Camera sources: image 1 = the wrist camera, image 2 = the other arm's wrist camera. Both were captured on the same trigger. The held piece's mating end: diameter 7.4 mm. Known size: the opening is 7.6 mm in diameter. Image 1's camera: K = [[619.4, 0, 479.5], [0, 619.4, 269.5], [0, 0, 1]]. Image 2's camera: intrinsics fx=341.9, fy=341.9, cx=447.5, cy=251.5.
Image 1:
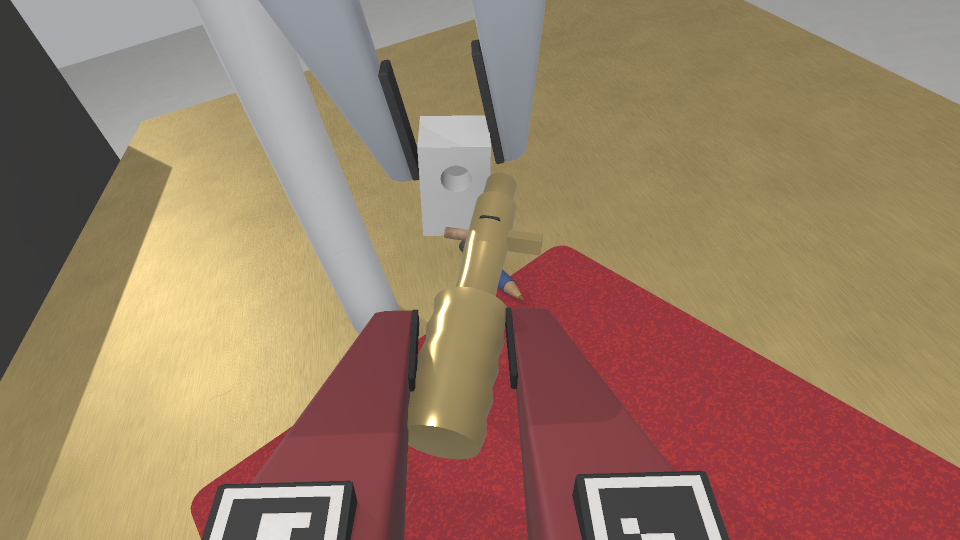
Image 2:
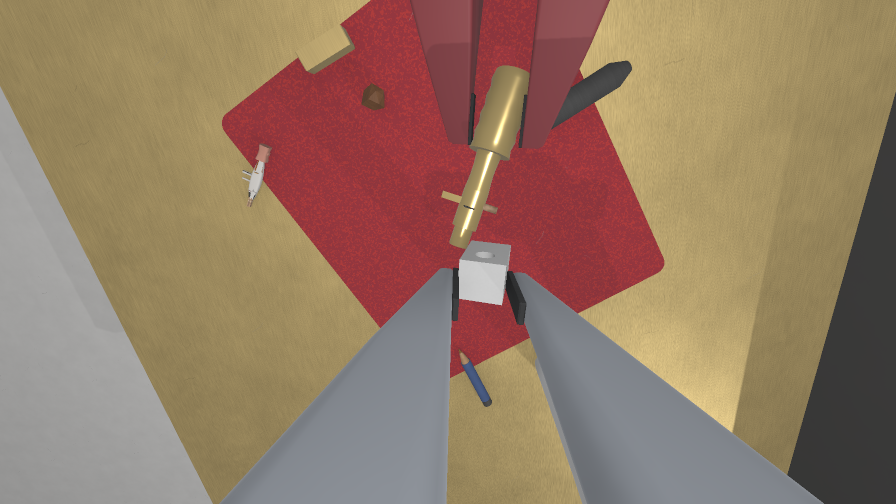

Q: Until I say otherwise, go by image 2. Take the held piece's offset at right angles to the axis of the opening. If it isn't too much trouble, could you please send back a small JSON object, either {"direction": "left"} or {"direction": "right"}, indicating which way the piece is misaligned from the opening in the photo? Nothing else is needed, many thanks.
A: {"direction": "left"}

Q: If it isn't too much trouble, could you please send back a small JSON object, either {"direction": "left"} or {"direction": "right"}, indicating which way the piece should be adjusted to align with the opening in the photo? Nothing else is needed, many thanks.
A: {"direction": "right"}

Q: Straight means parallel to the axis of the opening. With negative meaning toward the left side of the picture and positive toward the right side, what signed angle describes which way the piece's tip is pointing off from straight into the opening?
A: -15°

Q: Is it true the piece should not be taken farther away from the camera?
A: Yes

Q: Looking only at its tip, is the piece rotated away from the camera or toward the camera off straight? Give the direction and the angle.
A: Toward the camera, 11°
